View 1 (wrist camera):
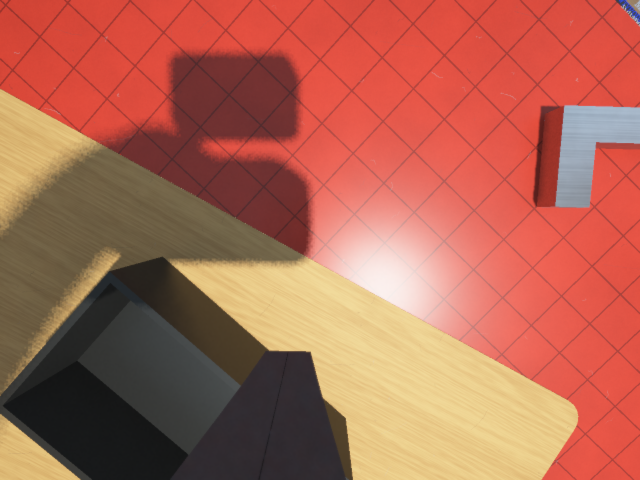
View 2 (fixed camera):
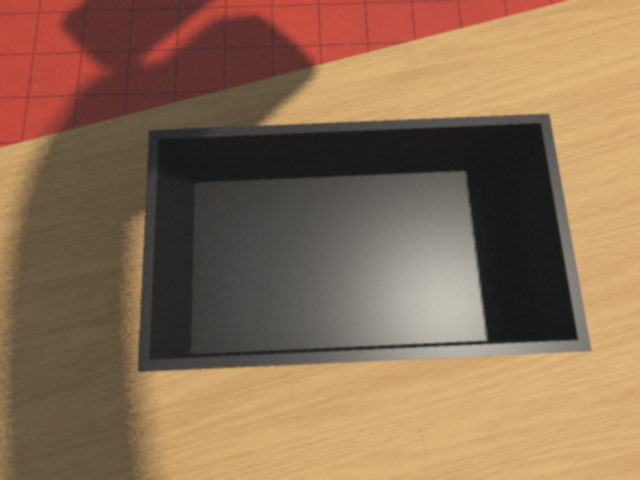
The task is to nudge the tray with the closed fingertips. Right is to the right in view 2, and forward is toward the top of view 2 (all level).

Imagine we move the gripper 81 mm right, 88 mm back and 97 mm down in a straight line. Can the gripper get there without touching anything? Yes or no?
No
